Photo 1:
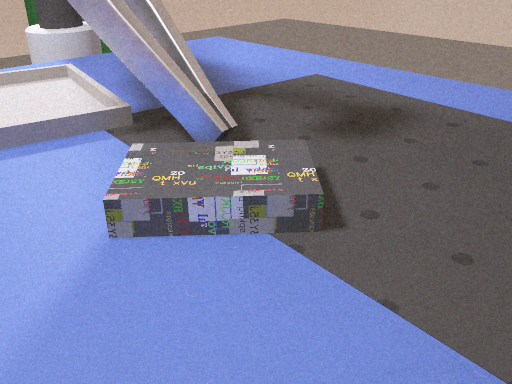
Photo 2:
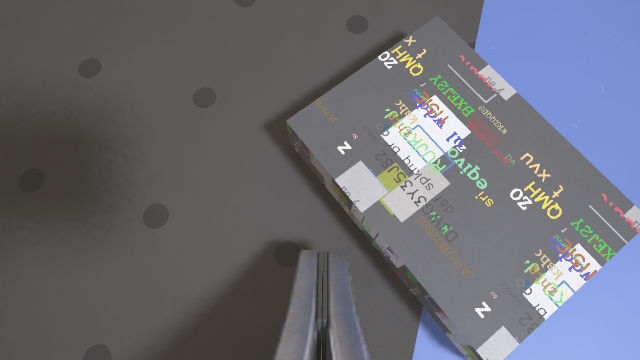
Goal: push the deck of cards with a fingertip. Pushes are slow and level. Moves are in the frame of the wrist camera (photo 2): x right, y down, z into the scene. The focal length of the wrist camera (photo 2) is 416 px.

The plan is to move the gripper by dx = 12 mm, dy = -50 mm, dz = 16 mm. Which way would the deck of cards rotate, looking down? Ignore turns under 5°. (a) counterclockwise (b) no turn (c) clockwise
c
